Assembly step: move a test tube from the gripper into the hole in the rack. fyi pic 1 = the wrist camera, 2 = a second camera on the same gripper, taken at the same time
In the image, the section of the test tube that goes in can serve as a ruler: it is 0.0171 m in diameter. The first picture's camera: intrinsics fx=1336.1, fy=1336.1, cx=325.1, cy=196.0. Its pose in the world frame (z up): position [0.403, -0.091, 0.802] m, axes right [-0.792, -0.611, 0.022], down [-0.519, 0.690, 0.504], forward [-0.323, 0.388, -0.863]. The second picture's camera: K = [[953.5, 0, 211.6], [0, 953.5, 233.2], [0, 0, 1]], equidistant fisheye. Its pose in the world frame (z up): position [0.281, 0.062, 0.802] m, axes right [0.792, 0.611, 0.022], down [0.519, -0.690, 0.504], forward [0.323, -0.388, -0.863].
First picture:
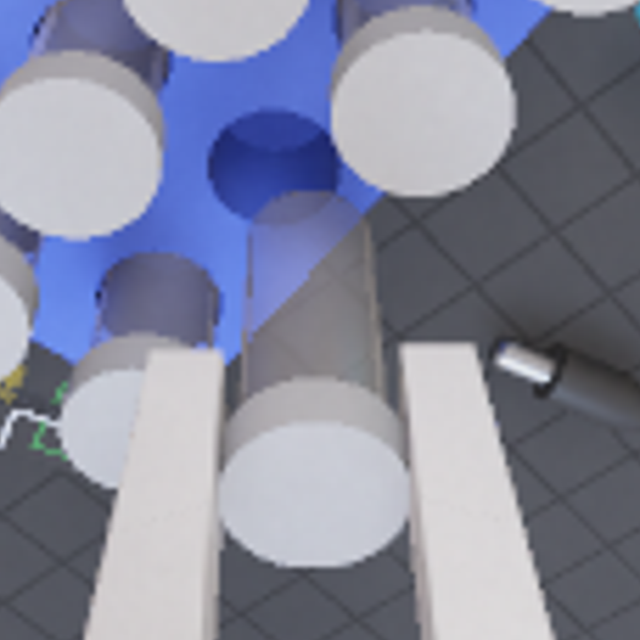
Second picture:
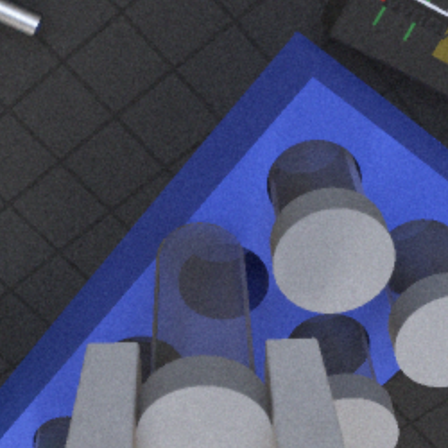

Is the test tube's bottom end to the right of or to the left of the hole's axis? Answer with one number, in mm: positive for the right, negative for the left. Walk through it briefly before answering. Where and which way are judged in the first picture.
Tip at (309, 239), hole at (274, 169)
Gap along the axis ≈ 4.6 mm
Pushed straight in, it lands at (309, 222)
Its miss has a component of 34.6 px to the right
Scale that way ≈ 7.16 px/mm
Offset = 34.6 / 7.16 = 4.8 mm
So: 4.8
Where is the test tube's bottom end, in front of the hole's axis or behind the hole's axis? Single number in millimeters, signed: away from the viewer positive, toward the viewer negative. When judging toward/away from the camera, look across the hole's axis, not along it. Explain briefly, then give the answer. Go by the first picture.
The first picture: tip at (309, 239), hole at (274, 169)
The second picture: tip at (200, 258), hole at (223, 282)
Let g be the gap along the axis, d the offset away from the first picture's camera, and s the offset to the right in the first picture
s ≈ 4.8 mm
In the first picture it looks 9.6 mm out along the axis: 0.49 g + 0.87 d - 0.02 s = 9.6
In the second picture it looks -4.9 mm out along the axis: 0.55 g - 0.83 d - 0.06 s = -4.9
Solving: g = 4.6 mm, d = 8.6 mm
So: 8.6
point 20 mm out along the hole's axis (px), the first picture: (272, 247)
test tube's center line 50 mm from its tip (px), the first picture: (314, 490)
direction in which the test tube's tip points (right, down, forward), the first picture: [-0.02, -0.50, 0.86]
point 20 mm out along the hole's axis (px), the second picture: (227, 341)
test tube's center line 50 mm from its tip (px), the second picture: (204, 433)
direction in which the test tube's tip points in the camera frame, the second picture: [-0.02, -0.50, 0.86]
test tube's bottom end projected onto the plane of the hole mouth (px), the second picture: (200, 246)
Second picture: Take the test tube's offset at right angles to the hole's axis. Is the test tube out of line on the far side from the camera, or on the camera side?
On the camera side, 8.8 mm.
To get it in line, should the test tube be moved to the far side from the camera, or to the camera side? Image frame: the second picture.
To the far side from the camera, 8.8 mm.
